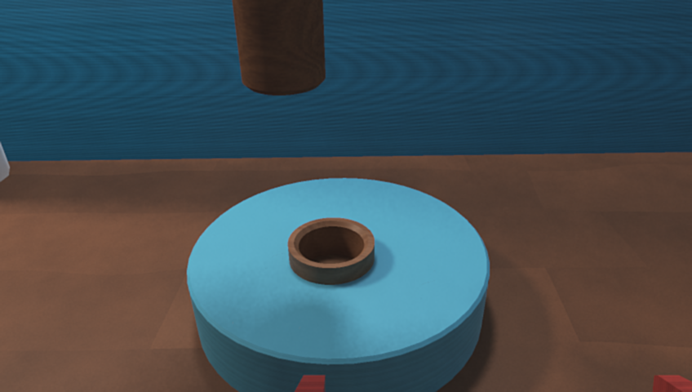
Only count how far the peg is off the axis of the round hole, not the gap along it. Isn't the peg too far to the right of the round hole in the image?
No
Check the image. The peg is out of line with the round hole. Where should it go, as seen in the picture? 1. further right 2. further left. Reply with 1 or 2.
1
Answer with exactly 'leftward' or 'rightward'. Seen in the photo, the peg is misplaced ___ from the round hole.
leftward
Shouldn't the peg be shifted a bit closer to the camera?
No
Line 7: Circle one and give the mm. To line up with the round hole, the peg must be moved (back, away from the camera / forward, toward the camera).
Back, away from the camera, 14 mm
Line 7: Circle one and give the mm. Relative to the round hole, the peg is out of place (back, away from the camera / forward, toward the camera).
Forward, toward the camera, 14 mm
